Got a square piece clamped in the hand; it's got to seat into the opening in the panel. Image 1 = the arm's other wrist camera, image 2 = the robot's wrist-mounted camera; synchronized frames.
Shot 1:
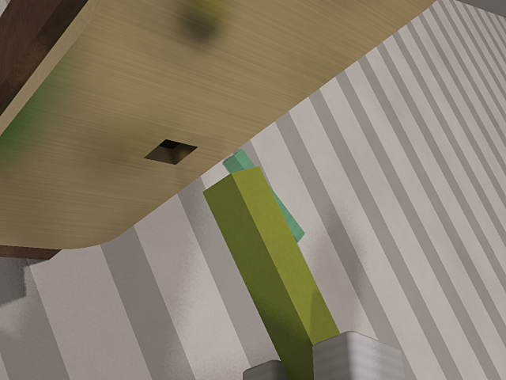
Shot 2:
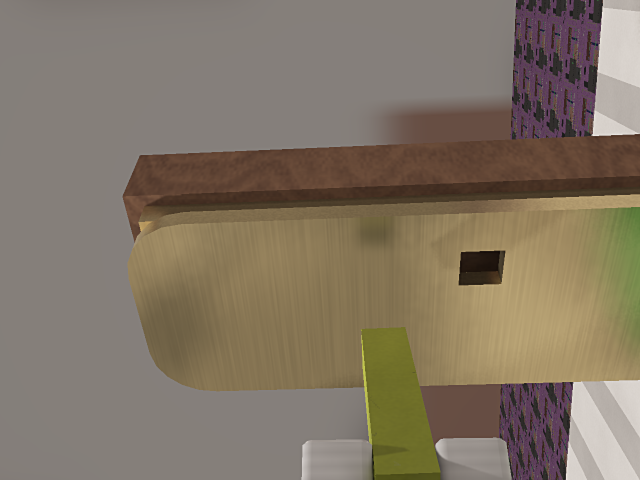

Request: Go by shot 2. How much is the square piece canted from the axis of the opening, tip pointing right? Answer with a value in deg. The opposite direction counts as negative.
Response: -4

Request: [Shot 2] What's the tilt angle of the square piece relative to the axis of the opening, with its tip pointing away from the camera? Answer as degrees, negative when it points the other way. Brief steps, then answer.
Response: If it were straight, the square piece would be seen about 46° from end-on
It's seen about 25° from end-on
Its back end leans 46 - 25 = 21° toward the camera, so its tip points away from the camera
So: +21

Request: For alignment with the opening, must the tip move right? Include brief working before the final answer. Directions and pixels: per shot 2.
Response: Tip at [383, 348], opening at [481, 268]
Gap along the axis ≈ 17.5 mm
Pushed straight in, it lands at [379, 286]
Its miss has a component of 103.9 px left
Scale that way ≈ 4.98 px/mm
Offset = 103.9 / 4.98 = 20.9 mm
So: yes

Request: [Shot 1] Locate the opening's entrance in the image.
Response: [170, 152]

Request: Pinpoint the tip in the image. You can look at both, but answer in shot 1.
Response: [231, 179]

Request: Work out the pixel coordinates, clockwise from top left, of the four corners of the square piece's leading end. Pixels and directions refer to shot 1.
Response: [202, 192], [231, 172], [259, 166], [231, 184]

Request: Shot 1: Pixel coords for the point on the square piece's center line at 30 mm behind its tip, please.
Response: [303, 331]

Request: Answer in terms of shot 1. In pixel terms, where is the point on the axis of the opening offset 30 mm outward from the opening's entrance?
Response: [192, 282]

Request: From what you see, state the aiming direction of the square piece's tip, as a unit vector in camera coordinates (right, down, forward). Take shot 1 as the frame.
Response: [-0.43, -0.89, 0.13]

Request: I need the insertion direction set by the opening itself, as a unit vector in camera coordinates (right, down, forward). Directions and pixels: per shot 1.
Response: [-0.20, -0.89, 0.40]

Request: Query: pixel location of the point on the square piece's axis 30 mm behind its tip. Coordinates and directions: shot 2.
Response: [397, 435]

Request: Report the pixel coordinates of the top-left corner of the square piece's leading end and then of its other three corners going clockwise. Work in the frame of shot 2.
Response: [361, 328], [405, 327], [406, 367], [362, 368]

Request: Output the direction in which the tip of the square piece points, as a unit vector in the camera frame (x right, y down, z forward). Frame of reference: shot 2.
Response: [0.02, -0.28, 0.96]

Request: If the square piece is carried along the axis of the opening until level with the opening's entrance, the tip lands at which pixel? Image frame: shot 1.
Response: [214, 99]

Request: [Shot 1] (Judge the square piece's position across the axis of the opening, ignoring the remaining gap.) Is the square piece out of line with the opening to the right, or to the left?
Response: right

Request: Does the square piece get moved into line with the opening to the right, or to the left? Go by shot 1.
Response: left
